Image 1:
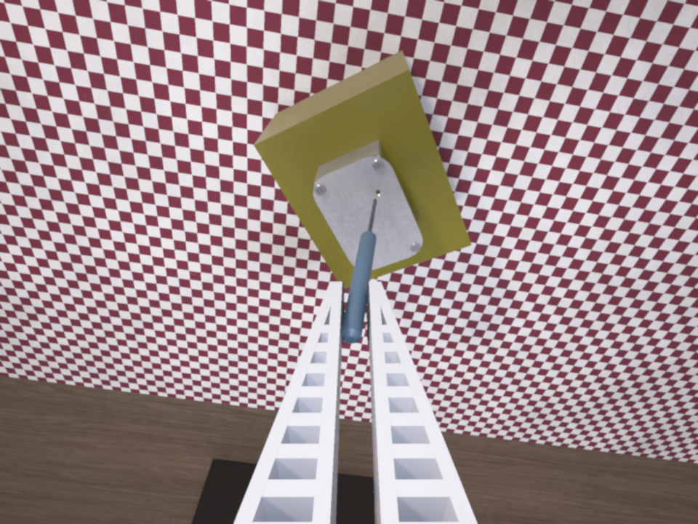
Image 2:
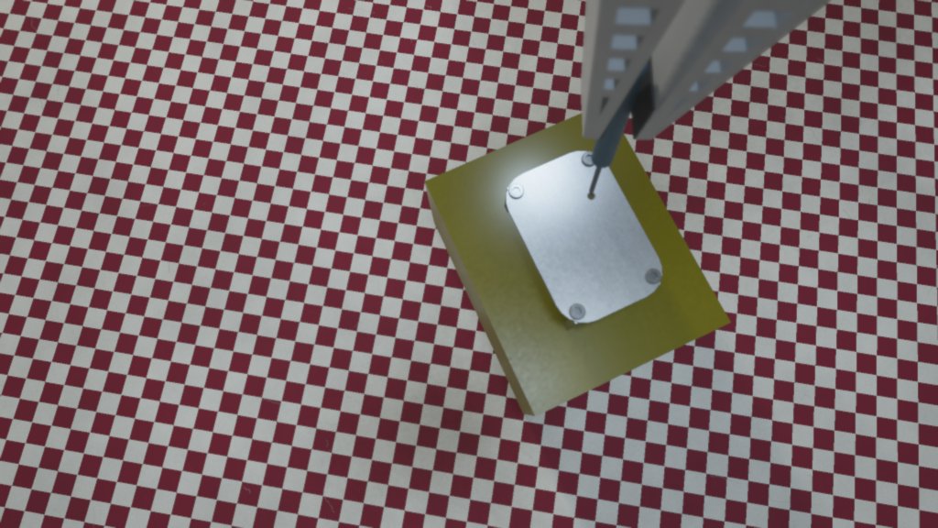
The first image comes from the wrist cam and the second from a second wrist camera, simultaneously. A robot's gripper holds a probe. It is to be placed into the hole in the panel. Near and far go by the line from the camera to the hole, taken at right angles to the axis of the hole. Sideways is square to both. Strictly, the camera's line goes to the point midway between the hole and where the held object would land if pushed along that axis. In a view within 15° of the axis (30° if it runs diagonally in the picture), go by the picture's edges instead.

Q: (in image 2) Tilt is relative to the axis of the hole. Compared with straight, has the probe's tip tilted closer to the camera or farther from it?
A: Farther from the camera.
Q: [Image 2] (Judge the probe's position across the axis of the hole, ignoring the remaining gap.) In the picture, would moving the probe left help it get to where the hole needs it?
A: No
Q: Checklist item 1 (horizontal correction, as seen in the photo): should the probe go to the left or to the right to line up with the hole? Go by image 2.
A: Right
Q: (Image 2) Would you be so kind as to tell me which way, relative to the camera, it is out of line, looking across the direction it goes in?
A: Toward the camera
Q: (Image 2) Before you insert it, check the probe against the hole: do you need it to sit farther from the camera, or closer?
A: Farther
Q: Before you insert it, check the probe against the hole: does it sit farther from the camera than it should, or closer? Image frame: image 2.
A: Closer
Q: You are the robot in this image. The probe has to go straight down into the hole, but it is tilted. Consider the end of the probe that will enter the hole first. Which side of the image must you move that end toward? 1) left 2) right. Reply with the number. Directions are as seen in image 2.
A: 1
